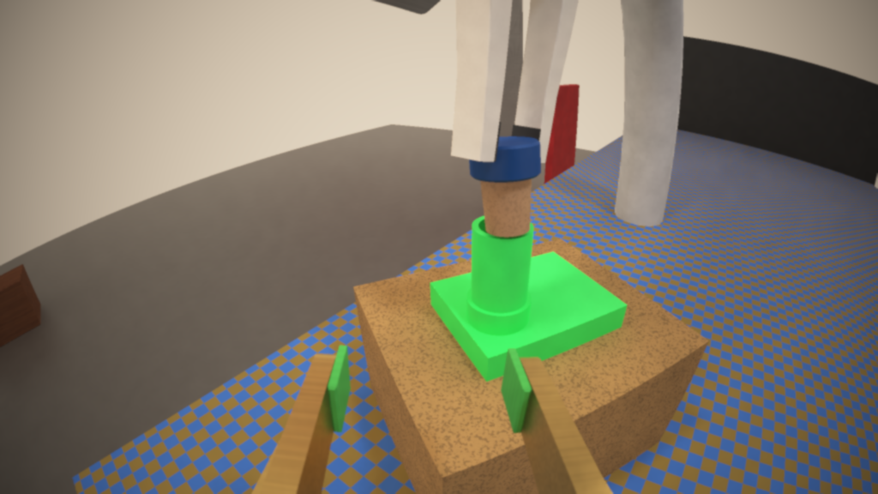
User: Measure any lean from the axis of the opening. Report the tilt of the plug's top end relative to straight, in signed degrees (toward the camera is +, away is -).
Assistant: -4°
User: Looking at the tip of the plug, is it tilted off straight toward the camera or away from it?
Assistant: Toward
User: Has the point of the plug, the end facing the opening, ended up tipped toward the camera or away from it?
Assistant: Toward the camera
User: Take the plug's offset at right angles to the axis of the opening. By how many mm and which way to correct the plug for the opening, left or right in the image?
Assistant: 2.1 mm left
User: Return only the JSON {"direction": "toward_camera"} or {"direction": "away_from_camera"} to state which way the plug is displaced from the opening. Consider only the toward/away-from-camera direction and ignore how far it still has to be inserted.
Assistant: {"direction": "toward_camera"}
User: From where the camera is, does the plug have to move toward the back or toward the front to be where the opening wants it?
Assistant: back
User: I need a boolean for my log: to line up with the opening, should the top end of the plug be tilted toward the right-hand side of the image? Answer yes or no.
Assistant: yes
